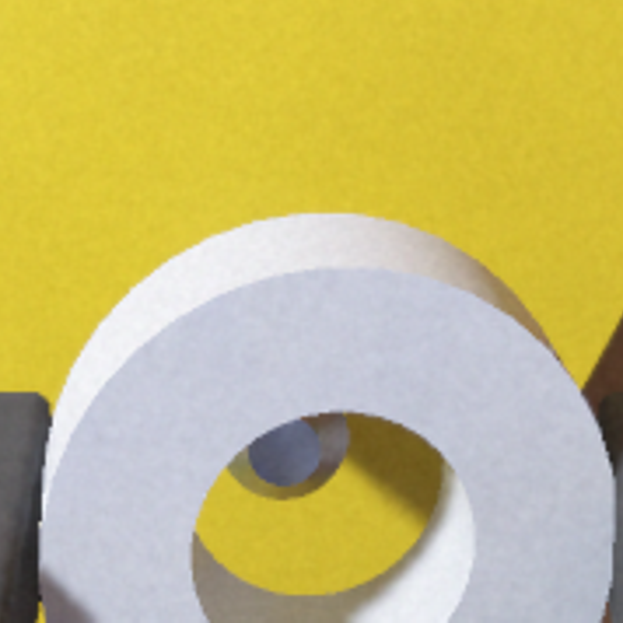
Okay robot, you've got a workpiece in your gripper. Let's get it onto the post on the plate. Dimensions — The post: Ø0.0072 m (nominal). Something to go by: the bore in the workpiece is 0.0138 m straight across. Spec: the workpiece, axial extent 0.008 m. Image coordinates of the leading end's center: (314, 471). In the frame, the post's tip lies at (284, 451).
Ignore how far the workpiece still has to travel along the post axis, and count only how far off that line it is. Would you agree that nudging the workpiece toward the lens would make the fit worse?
Yes
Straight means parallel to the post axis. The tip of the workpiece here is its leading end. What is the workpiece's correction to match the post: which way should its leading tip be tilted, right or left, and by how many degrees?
Right, 4 degrees
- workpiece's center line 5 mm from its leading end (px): (326, 519)
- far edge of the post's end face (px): (287, 486)
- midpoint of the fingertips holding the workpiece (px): (324, 447)
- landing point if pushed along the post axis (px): (310, 426)
